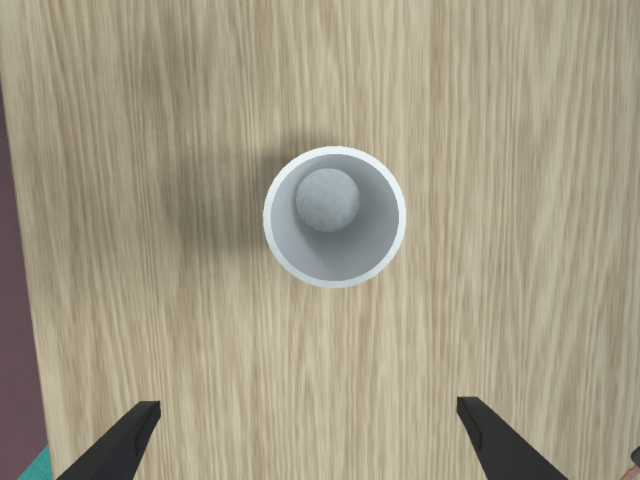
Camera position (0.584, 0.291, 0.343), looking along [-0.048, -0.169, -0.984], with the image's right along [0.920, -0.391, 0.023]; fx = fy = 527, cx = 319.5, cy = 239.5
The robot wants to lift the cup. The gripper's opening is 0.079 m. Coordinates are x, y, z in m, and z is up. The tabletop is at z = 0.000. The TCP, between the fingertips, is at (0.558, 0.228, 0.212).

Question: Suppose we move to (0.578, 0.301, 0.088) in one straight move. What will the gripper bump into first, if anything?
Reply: Nothing

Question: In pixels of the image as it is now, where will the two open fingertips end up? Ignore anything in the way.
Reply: (202, 132) and (369, 131)

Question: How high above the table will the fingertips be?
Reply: 0.088 m

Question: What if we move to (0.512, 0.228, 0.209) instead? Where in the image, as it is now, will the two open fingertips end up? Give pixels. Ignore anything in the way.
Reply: (14, 463) and (301, 459)

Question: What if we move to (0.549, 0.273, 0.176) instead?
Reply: (104, 244) and (350, 242)

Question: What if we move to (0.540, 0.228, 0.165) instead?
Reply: (152, 361) and (373, 358)

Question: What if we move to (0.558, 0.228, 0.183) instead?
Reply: (185, 363) and (430, 360)
